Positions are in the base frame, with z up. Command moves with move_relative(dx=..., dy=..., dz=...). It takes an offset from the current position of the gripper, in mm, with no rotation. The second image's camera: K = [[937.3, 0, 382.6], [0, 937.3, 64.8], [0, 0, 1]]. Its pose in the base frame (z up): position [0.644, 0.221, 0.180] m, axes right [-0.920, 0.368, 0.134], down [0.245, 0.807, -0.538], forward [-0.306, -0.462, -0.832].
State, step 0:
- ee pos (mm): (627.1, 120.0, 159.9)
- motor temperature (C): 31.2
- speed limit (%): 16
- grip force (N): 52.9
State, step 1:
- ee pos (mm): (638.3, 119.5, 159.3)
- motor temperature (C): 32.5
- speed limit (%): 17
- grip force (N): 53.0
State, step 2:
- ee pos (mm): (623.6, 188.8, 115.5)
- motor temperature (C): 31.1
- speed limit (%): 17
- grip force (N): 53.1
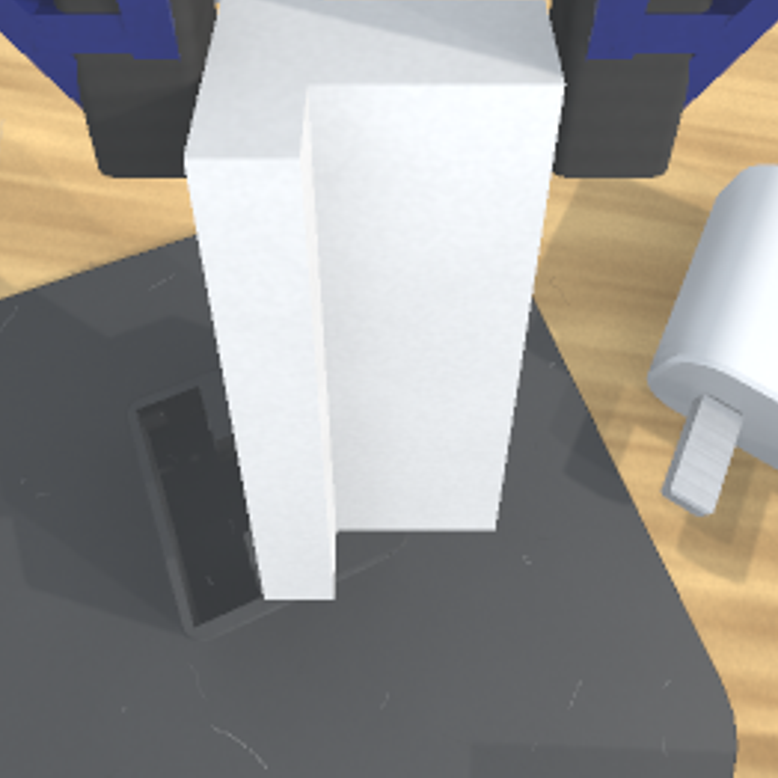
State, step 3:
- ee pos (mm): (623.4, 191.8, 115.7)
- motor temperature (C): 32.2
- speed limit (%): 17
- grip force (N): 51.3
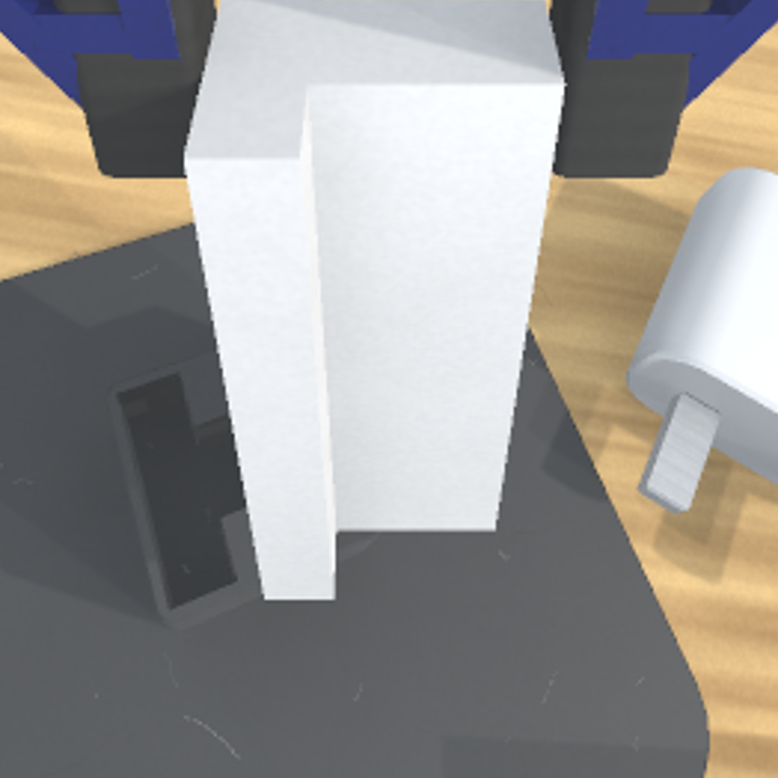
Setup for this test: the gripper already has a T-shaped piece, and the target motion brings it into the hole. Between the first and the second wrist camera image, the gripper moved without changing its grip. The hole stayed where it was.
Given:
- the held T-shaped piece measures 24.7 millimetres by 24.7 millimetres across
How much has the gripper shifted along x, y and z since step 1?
(-14.9, 72.3, -43.6)

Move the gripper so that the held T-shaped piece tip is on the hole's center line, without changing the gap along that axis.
move_relative(dx=13.2, dy=-10.3, dz=0.0)

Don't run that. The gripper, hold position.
move_relative(dx=0.0, dy=0.0, dz=0.0)
